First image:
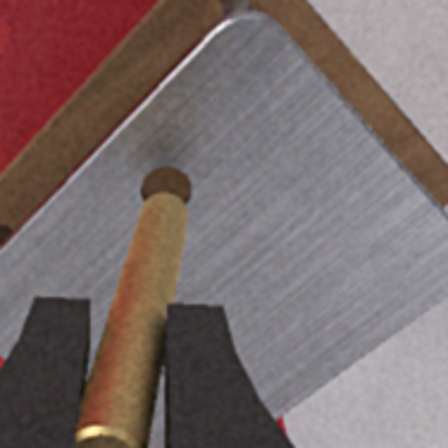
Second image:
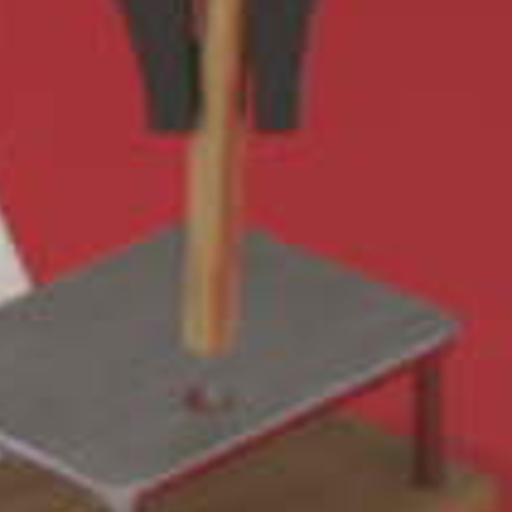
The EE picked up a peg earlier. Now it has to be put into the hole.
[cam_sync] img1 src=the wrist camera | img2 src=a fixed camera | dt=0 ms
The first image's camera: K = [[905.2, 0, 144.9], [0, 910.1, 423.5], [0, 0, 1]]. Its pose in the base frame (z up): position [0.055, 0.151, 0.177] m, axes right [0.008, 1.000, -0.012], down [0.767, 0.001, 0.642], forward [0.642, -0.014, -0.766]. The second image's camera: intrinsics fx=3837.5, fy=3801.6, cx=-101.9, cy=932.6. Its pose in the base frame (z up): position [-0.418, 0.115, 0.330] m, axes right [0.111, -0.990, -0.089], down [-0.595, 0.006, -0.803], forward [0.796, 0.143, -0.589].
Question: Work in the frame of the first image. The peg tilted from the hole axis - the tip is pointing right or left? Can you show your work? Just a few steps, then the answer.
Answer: Tip at [164, 215]
50 mm back along its center line: [127, 368]
If it were straight, that would be at [166, 417]
The difference has a component of 37.8 px left
At about 8.73 px/mm, that's 37.8 / 8.73 = 4.3 mm
Its back end leans asin(4.3 / 50) = 5° that way, so its tip points right
So: right
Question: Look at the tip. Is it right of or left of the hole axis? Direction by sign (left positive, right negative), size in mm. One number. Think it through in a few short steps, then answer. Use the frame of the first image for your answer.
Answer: Tip at [164, 215], hole at [166, 190]
Gap along the axis ≈ 10.6 mm
Pushed straight in, it lands at [164, 186]
Its miss has a component of 2.0 px left
Scale that way ≈ 5.95 px/mm
Offset = 2.0 / 5.95 = 0.3 mm
So: 0.3
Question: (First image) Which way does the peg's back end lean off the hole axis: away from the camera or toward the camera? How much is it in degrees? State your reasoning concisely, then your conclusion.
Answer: Tip at [164, 215]
50 mm back along its center line: [127, 368]
If it were straight, that would be at [166, 417]
The difference has a component of 45.7 px toward the camera
At about 6.93 px/mm, that's 45.7 / 6.93 = 6.6 mm
Its back end leans asin(6.6 / 50) = 8° that way, so its tip points away from the camera
So: toward, 8°
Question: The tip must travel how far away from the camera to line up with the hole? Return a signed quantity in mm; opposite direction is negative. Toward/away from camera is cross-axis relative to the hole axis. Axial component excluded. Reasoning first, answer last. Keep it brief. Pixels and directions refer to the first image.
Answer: The first image: tip at [164, 215], hole at [166, 190]
The second image: tip at [207, 343], hole at [208, 400]
Let g be the gap along the axis, d the offset away from the first image's camera, and s the offset to the right in the first image
s ≈ -0.3 mm
In the first image it looks 3.8 mm out along the axis: 0.43 g + 0.9 d = 3.8
In the second image it looks 8.9 mm out along the axis: 0.88 g + 0.48 d + 0.03 s = 8.9
Solving: g = 10.6 mm, d = -0.8 mm
So: 0.8
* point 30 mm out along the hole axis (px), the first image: [167, 284]
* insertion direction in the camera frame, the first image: [0.01, -0.64, 0.77]
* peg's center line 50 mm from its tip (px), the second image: [221, 67]
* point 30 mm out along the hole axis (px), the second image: [200, 229]
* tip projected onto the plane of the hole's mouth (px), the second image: [210, 402]
